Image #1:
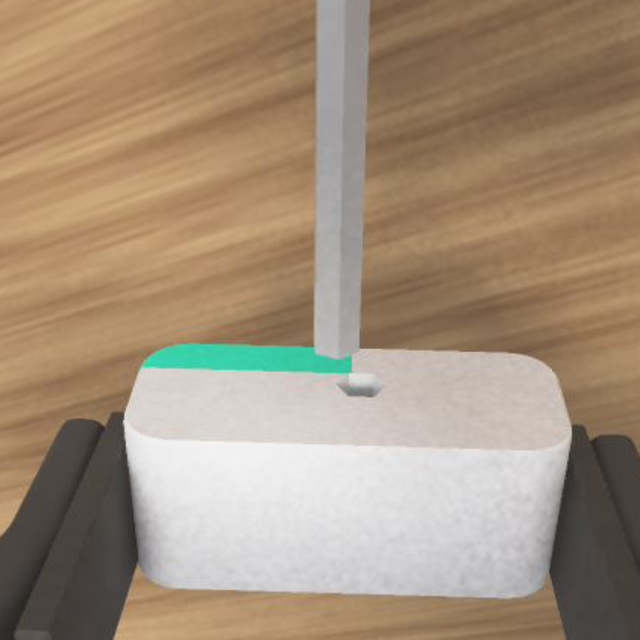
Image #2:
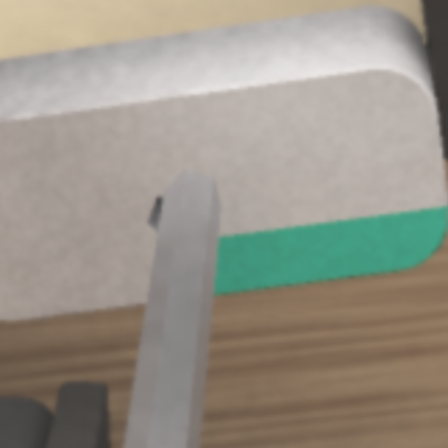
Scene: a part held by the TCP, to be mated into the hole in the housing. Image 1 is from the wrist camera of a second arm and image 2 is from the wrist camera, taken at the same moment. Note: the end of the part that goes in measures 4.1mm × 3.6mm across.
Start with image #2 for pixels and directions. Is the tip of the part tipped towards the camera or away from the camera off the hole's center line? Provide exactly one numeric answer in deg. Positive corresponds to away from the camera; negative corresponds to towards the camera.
-2
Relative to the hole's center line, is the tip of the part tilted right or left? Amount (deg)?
Left, 1°
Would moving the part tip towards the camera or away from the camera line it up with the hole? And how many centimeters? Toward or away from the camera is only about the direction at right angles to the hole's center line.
Away, 0.4 cm
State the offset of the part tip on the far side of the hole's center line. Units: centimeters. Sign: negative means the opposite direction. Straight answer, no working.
-0.4
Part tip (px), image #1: (336, 349)
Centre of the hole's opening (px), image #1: (361, 385)
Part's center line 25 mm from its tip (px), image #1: (342, 36)
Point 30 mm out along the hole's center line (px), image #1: (373, 39)
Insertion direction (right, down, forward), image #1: [-0.02, 0.84, 0.55]
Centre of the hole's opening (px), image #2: (176, 218)
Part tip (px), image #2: (193, 194)
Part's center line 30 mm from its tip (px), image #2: (167, 400)
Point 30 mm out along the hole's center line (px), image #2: (143, 398)
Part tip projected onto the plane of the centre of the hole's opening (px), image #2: (197, 167)
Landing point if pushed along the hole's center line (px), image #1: (334, 407)
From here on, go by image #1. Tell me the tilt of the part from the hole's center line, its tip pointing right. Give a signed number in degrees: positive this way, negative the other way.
0
